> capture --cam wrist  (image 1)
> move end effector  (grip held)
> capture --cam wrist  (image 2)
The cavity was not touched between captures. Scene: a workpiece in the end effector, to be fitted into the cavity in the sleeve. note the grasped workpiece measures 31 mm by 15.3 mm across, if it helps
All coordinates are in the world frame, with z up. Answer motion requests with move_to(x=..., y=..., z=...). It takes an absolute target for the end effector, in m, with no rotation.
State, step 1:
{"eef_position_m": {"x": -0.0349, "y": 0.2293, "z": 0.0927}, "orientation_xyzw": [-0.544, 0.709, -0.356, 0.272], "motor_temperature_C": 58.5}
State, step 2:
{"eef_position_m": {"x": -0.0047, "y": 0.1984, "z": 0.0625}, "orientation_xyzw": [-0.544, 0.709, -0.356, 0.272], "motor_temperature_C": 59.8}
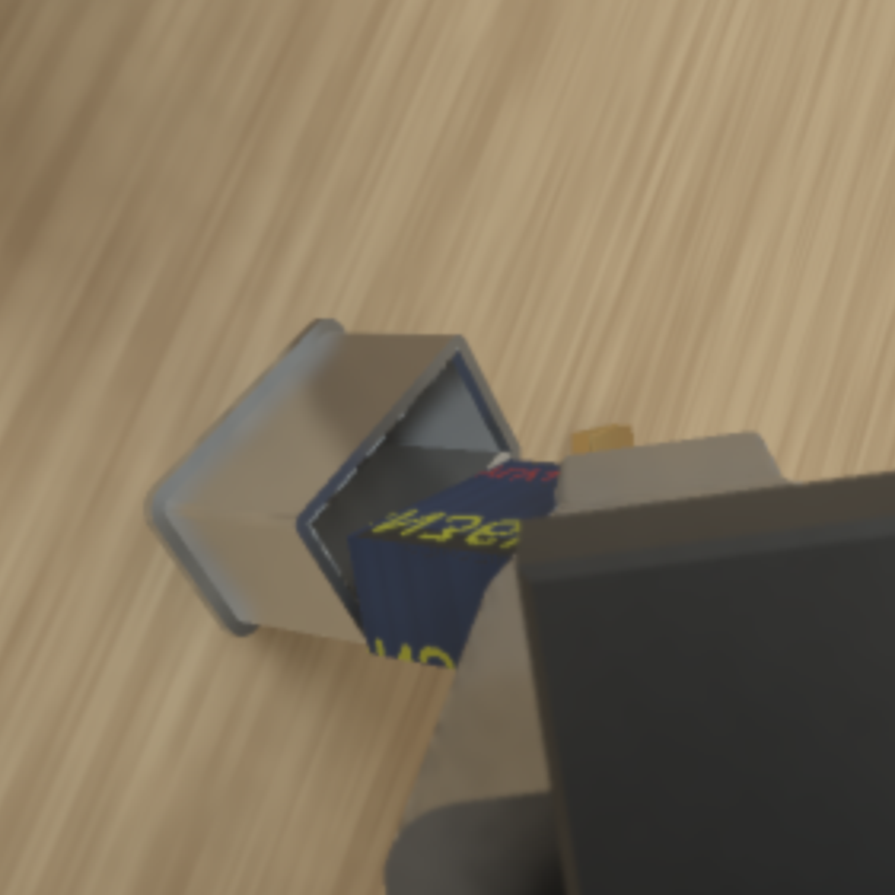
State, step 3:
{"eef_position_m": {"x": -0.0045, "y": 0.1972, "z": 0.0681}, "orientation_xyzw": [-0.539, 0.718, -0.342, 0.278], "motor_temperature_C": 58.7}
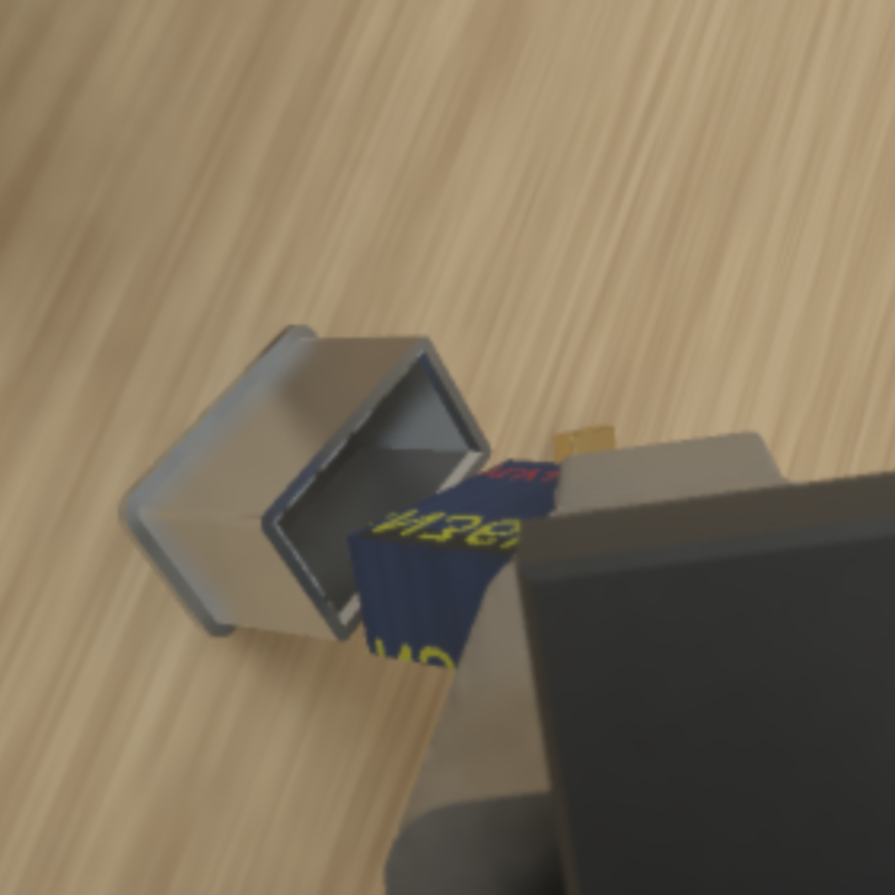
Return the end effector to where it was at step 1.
move_to(x=-0.0349, y=0.2293, z=0.0927)

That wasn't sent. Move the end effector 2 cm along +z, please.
move_to(x=-0.0045, y=0.1972, z=0.0881)
